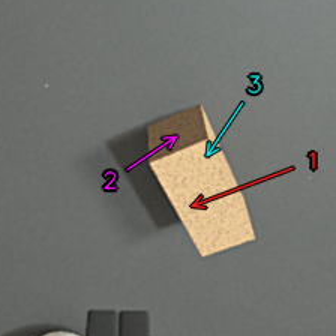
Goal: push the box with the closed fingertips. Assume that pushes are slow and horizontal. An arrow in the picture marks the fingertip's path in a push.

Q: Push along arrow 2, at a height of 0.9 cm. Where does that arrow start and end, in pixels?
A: From (127, 169) to (175, 136)

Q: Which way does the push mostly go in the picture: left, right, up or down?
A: right

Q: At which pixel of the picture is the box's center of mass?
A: (201, 182)

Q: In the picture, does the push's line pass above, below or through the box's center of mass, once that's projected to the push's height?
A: Above it

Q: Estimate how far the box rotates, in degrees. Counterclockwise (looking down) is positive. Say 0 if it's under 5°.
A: -30
